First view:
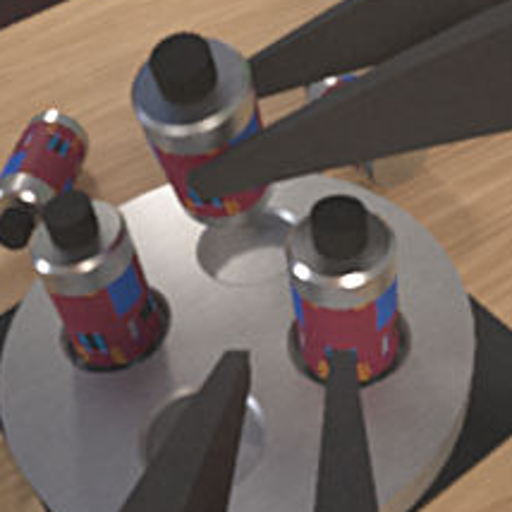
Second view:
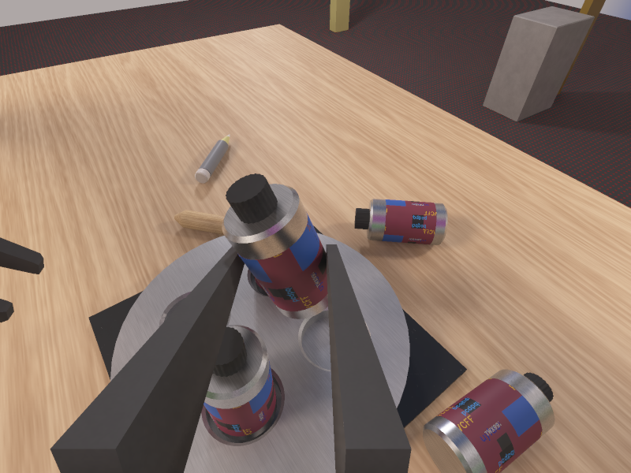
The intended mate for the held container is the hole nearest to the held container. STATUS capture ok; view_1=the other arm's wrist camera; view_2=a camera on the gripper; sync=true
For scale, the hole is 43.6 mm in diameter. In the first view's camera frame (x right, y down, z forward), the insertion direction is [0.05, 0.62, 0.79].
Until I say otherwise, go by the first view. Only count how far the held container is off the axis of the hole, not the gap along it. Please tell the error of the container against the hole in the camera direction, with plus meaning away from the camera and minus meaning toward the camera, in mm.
-16.3 mm
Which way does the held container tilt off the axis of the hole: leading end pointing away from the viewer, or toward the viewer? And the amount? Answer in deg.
Away, 18 degrees
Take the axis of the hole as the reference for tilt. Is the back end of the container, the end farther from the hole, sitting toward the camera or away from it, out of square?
Toward the camera
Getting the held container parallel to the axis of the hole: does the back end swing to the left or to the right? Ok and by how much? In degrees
Right, 4 degrees
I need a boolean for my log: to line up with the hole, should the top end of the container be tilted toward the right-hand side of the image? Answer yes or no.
yes
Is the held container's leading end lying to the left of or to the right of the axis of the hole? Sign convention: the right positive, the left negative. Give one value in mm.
-4.4
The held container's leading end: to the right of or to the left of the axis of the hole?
Left
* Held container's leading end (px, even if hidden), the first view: (226, 185)
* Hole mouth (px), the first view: (250, 243)
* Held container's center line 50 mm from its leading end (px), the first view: (198, 107)
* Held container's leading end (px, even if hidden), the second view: (307, 291)
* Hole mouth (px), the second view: (334, 336)
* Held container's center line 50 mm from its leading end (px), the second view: (271, 230)
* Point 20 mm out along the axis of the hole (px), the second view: (335, 320)
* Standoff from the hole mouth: 48.5 mm
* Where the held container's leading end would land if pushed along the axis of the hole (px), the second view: (308, 335)
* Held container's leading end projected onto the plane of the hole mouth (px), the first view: (245, 273)
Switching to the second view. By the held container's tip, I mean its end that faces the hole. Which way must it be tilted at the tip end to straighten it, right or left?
left
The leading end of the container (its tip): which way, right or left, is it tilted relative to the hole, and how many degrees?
Right, 19°
